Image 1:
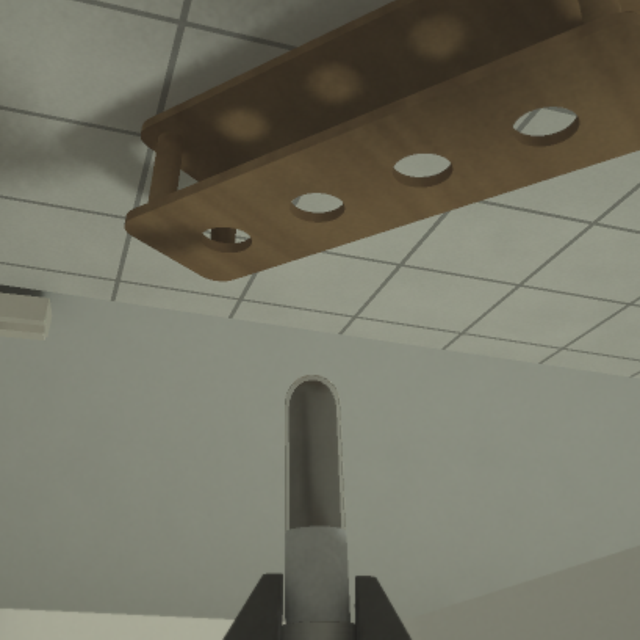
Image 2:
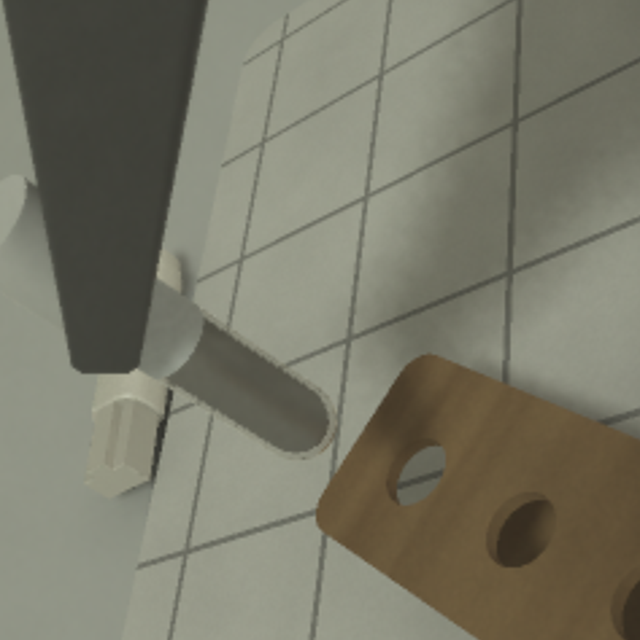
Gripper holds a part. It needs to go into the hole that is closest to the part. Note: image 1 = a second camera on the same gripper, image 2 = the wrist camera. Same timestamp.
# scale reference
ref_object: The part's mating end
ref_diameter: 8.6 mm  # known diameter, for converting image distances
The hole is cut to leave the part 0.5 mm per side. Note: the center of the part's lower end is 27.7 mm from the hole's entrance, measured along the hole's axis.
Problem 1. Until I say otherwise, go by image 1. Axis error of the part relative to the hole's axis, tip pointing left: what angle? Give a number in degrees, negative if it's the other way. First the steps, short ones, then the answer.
Tip at (311, 376)
30 mm back along its center line: (317, 592)
If it were straight, that would be at (307, 592)
The difference has a component of 9.9 px right
At about 7.41 px/mm, that's 9.9 / 7.41 = 1.3 mm
Its tail end leans asin(1.3 / 30) = 2° that way, so its tip points left
Answer: 2
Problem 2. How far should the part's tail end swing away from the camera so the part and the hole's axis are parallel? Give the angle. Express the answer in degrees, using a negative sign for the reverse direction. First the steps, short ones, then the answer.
Tip at (311, 376)
30 mm back along its center line: (317, 592)
If it were straight, that would be at (307, 592)
The difference has a component of 0.1 px towards the camera
At about 0.97 px/mm, that's 0.1 / 0.97 = 0.1 mm
Its tail end leans asin(0.1 / 30) = 0° that way
Answer: 0
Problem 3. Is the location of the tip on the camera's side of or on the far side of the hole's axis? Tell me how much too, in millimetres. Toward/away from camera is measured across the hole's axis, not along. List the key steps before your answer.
Image 1: tip at (311, 376), hole at (317, 208)
Image 2: tip at (322, 437), hole at (520, 529)
Let g be the gap along the axis, d the offset away from image 1's camera, and s the offset to the right in image 1
s ≈ -0.3 mm
In image 1 it looks 26.2 mm out along the axis: 0.85 g + 0.53 d = 26.2
In image 2 it looks 4.3 mm across the axis (down is positive): 0.86 d + 0.51 s = 4.3
Solving: g = 27.6 mm, d = 5.2 mm
Answer: 5.2 mm to the far side
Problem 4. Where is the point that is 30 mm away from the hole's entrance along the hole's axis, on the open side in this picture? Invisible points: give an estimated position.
(313, 379)
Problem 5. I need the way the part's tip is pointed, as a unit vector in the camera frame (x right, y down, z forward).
[-0.02, -0.82, 0.57]
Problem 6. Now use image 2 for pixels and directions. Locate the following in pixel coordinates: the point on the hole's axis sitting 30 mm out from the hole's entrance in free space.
(344, 404)
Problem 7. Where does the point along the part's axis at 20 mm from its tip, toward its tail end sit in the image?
(190, 351)
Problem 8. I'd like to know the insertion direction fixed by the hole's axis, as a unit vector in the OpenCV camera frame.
[0.74, 0.52, 0.42]
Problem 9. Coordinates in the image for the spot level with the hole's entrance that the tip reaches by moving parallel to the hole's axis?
(483, 548)
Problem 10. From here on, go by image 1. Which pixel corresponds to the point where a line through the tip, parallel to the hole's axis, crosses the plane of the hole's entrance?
(315, 223)
